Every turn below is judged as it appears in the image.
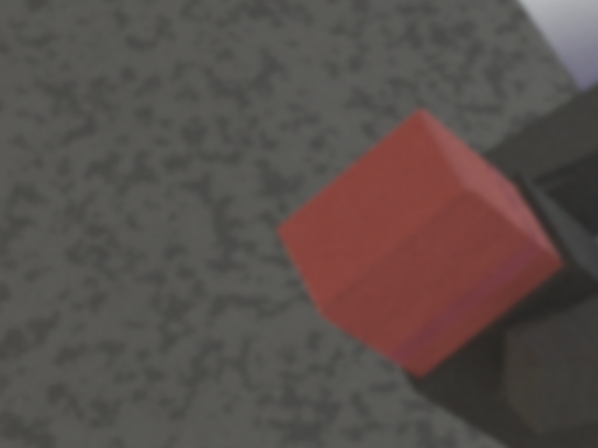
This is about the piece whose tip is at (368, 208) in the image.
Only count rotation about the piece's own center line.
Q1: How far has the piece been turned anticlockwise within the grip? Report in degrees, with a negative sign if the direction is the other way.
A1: -9
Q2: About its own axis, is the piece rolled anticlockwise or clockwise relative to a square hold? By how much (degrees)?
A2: clockwise, 9°
